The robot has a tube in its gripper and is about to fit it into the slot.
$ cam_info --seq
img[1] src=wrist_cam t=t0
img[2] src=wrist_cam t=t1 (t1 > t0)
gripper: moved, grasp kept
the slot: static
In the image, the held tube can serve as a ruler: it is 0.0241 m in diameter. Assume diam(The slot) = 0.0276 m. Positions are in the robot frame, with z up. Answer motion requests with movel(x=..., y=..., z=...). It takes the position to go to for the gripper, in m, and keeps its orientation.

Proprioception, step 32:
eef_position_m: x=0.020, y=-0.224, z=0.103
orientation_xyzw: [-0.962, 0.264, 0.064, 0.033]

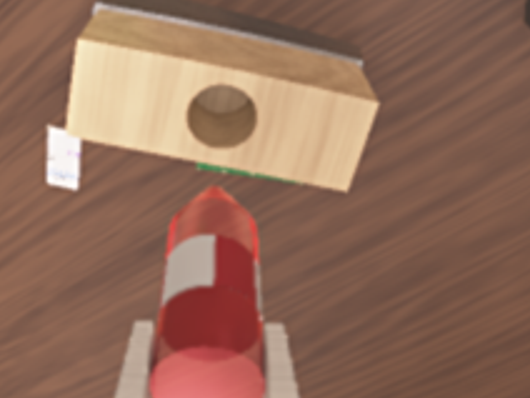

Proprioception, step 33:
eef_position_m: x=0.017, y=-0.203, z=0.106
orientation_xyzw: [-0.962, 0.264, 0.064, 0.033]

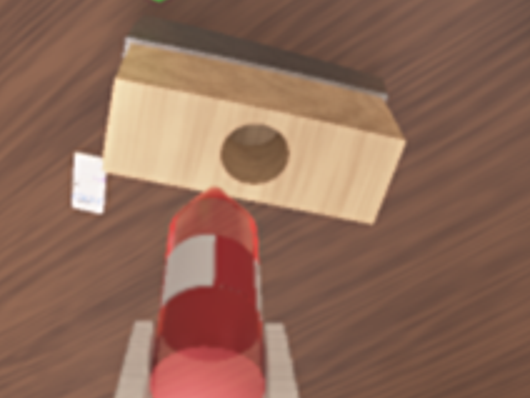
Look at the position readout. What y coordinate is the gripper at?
-0.203

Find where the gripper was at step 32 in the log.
x=0.020, y=-0.224, z=0.103
